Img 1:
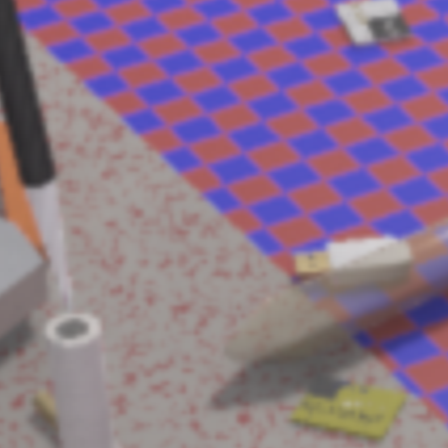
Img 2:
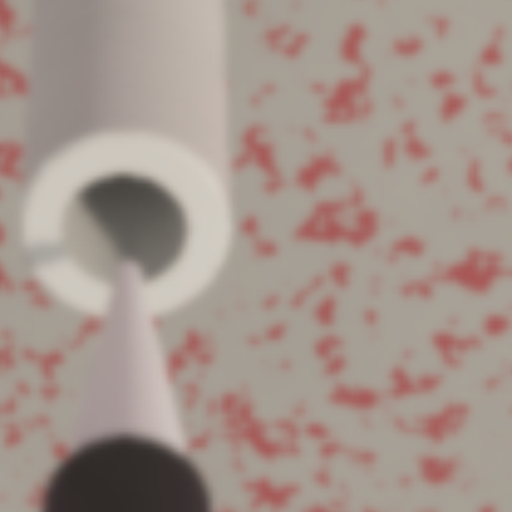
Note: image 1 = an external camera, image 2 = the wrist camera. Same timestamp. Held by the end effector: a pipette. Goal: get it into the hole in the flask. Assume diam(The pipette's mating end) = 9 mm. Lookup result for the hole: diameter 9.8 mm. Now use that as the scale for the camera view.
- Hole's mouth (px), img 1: (72, 328)
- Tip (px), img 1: (70, 310)
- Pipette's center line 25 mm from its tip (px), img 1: (51, 232)
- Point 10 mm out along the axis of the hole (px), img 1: (68, 300)
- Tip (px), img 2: (127, 273)
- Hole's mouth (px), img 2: (124, 230)
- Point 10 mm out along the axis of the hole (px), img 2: (123, 303)
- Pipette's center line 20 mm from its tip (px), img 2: (127, 377)
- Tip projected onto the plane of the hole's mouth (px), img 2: (128, 228)
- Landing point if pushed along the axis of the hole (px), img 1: (72, 327)
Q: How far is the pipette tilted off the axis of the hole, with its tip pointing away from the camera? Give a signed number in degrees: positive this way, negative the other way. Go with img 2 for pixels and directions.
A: 11
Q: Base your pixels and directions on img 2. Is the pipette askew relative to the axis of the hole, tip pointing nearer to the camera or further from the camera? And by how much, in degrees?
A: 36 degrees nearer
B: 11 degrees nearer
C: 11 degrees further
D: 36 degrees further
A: C
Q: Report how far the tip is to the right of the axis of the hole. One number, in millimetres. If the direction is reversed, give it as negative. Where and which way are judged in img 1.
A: 0.1
